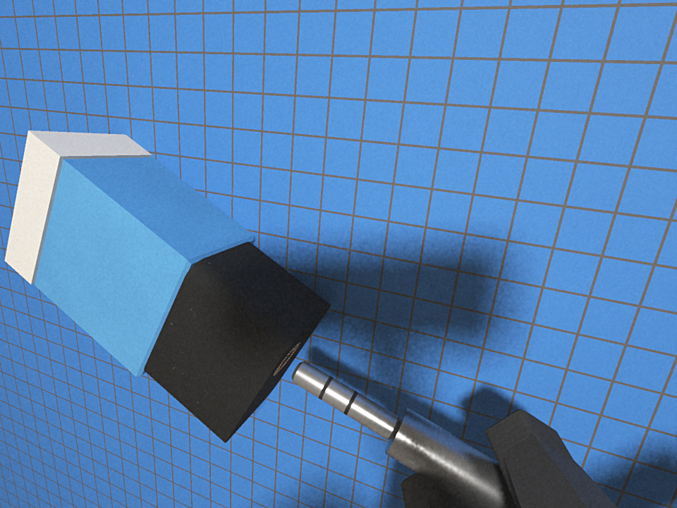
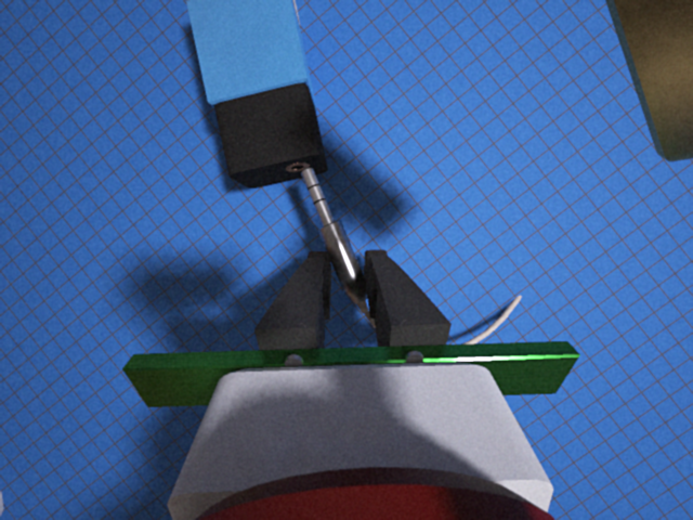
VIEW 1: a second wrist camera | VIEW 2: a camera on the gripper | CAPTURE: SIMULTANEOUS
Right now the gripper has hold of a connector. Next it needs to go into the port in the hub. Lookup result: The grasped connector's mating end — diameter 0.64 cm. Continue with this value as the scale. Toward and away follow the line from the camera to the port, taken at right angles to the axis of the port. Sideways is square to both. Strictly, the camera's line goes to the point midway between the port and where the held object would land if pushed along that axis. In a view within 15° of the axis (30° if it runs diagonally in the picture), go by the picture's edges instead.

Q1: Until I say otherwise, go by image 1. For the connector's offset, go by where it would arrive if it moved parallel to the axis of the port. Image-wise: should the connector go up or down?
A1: Up
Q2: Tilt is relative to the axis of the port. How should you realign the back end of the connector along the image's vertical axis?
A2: Tilt it down
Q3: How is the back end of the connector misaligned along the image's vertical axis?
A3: Tilted up
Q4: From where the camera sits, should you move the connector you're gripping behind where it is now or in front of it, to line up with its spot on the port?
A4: Behind
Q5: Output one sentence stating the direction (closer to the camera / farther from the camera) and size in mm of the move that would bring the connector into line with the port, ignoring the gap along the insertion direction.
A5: Move it 8.6 mm farther from the camera.
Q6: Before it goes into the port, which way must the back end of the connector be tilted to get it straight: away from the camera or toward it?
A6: The back end must be tilted 7° away from the camera.
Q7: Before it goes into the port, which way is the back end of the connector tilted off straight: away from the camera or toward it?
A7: The back end is tilted 7° toward the camera.
